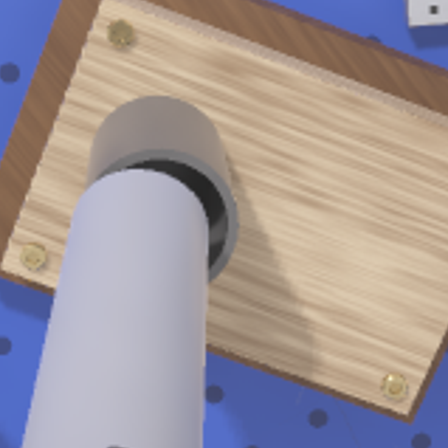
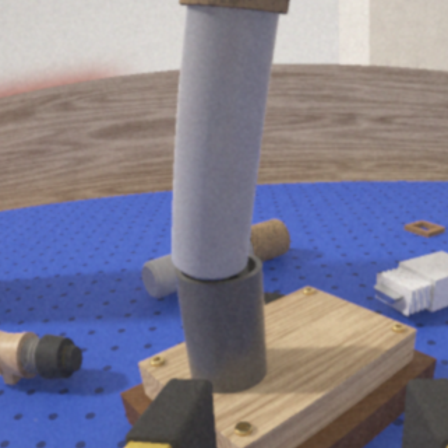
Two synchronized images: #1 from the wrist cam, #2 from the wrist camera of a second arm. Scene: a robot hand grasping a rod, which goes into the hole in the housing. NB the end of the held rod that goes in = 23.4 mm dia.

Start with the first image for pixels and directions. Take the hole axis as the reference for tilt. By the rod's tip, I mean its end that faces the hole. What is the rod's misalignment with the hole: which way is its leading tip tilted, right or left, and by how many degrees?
Right, 4 degrees
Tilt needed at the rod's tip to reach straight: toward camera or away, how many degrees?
Away, 12°
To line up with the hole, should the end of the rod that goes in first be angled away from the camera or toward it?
away
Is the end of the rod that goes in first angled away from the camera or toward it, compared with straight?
toward
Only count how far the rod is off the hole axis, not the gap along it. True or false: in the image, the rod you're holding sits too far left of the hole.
True
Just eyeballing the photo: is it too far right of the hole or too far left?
It's too far left.
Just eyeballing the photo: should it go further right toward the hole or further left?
It should go further right.
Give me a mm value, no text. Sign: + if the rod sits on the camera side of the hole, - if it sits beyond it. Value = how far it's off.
1
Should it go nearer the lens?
No
